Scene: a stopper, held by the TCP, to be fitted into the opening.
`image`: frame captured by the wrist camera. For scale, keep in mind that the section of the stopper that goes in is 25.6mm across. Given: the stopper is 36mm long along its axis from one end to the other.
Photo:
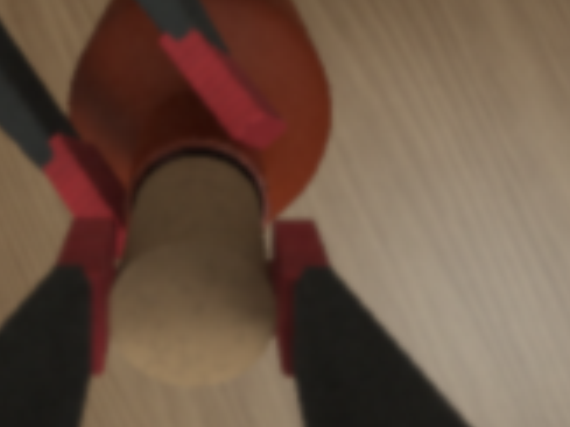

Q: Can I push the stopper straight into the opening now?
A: No. Tilt the stopper's rear end 5° closer to the camera, pivoting on its leading end. Then guide it straight in.
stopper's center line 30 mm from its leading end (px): (193, 296)
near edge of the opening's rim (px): (199, 146)
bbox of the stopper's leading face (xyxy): [135, 157, 259, 268]
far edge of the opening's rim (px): (196, 270)
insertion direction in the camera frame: [-0.01, -0.31, 0.95]
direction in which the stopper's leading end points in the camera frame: [0.00, -0.39, 0.92]
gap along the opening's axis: 2.2 mm
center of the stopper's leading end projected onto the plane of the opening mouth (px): (197, 210)
